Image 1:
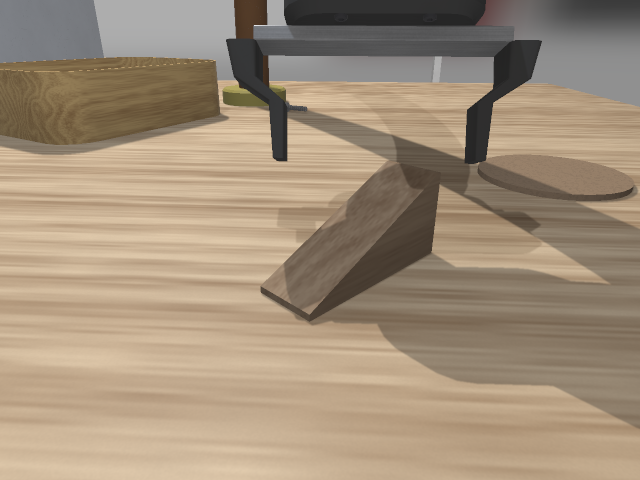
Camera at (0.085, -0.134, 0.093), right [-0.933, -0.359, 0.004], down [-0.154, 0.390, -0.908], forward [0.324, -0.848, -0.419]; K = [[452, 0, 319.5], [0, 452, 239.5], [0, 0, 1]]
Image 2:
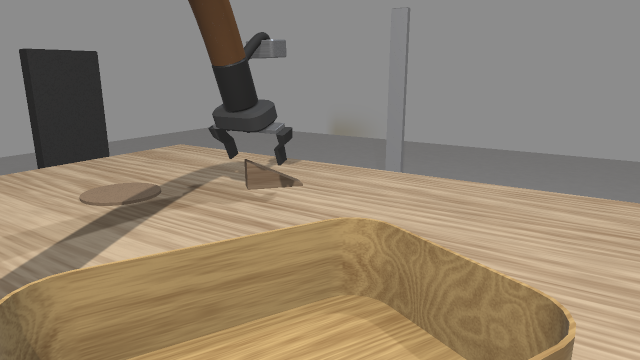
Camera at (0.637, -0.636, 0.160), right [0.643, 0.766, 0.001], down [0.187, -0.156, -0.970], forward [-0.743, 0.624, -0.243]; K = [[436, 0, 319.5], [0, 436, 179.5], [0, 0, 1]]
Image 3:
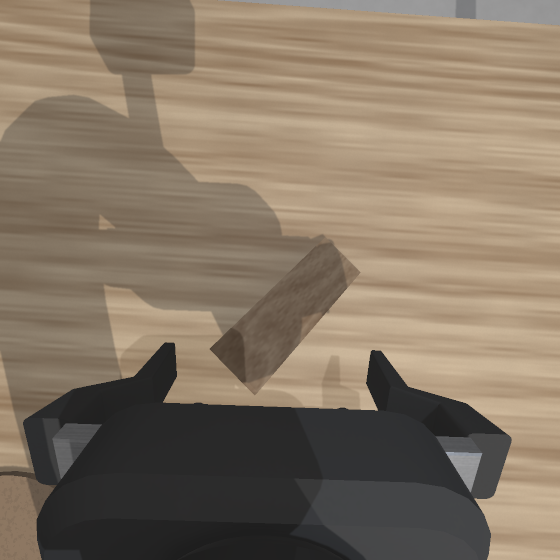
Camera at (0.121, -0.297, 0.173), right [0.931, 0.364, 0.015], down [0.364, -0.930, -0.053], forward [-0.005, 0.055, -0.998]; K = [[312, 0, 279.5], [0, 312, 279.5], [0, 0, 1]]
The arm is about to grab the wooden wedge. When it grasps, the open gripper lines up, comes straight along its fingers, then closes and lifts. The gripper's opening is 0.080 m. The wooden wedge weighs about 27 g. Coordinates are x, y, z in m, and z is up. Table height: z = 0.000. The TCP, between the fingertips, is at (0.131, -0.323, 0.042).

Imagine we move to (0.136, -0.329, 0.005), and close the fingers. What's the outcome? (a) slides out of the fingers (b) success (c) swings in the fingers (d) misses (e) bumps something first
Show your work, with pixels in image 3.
Open fingertips: (203, 360) and (354, 366)
Their height above the table: 0.005 m
Way in: clear.
The fingers overlap it by 0.033 m from their tips.
They meet a corner or a slope.
That's too steep for friction to hold.
Answer: a

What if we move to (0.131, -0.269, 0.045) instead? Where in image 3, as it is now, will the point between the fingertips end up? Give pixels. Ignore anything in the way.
(320, 242)

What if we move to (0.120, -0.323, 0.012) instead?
(252, 343)
